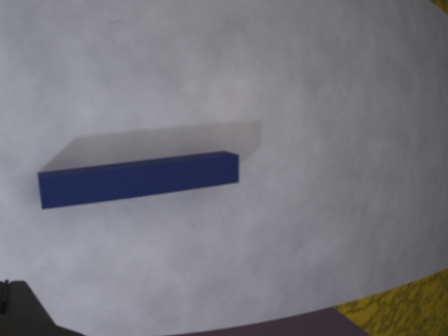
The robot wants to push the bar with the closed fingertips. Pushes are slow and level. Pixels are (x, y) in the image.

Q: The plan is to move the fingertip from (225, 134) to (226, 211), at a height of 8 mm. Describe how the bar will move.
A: It slides, and turns clockwise by about 30° (seen from above).
